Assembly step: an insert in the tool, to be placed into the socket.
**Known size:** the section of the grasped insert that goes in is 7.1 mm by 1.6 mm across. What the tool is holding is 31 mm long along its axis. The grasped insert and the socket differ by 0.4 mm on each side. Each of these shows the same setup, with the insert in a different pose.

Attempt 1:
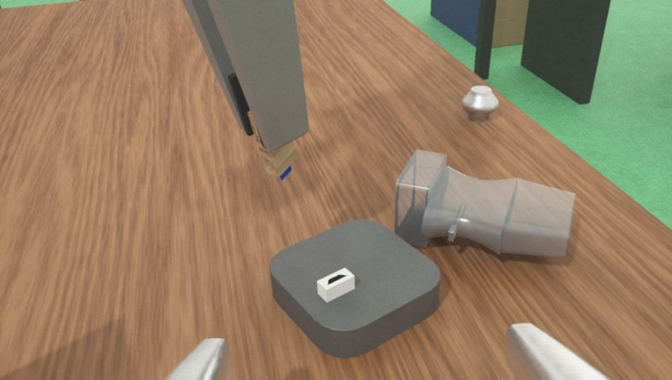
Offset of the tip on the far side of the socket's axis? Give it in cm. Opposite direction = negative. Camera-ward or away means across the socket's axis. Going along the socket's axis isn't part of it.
3.14
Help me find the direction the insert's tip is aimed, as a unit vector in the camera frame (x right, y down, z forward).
[0.16, 0.75, 0.64]

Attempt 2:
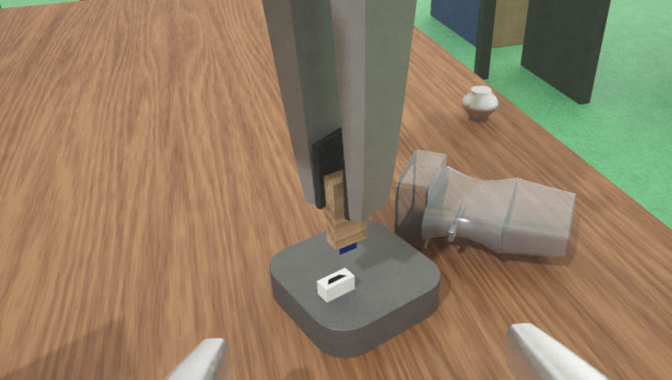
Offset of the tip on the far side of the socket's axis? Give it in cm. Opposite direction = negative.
0.21
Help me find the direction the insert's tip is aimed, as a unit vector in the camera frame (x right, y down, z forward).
[0.03, 0.82, 0.57]

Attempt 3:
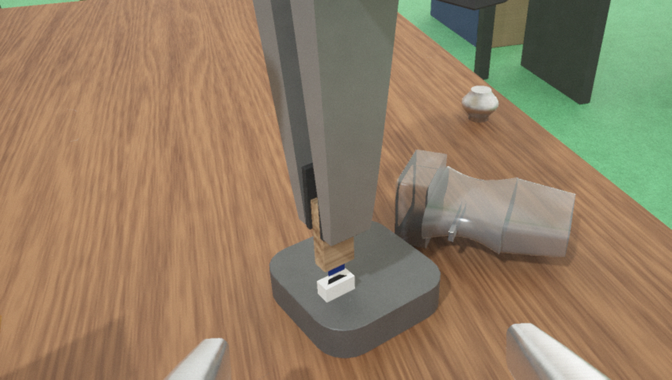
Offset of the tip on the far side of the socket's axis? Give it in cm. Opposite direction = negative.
0.00
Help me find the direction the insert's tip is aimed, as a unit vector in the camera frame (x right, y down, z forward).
[0.04, 0.84, 0.54]

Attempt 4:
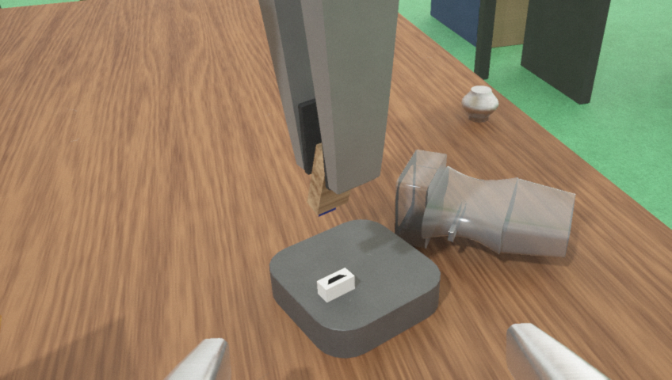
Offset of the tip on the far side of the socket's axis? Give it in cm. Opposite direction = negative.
0.41
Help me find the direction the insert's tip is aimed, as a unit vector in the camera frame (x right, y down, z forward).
[-0.14, 0.66, 0.74]

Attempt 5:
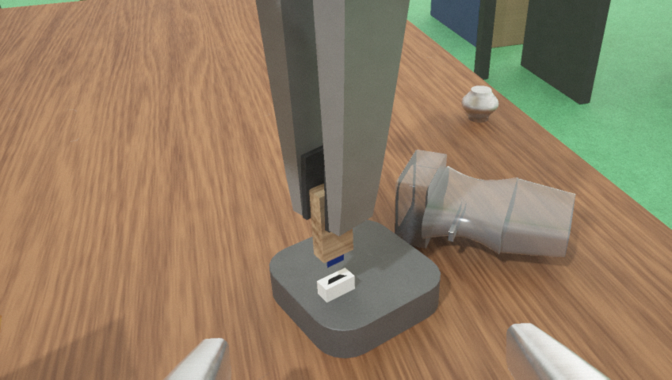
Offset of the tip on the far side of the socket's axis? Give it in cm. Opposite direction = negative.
-0.02
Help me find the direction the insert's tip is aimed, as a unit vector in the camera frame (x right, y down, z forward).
[0.04, 0.84, 0.54]
